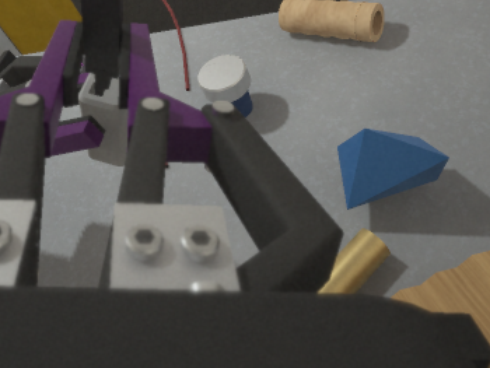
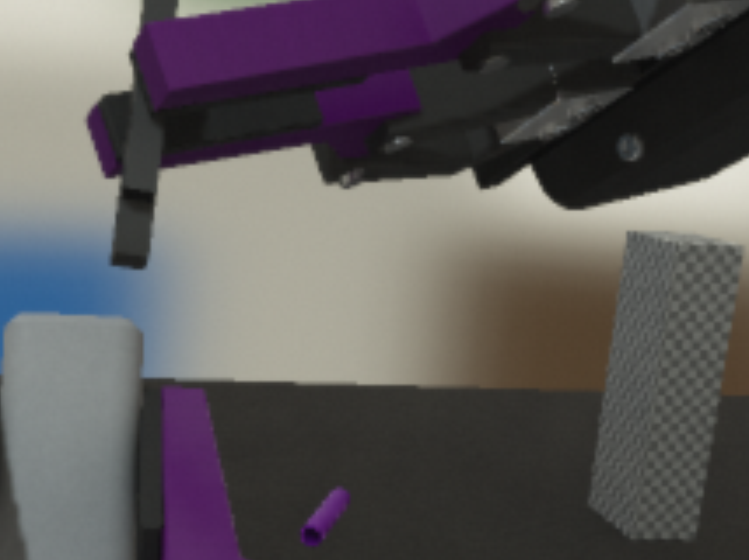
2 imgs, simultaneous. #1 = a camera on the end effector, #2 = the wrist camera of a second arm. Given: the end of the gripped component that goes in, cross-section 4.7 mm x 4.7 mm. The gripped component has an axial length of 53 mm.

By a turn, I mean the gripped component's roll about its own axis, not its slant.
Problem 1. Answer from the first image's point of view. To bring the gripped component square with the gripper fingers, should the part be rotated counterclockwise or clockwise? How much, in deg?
Counterclockwise, 12.0°

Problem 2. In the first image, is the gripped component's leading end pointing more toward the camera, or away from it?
Away
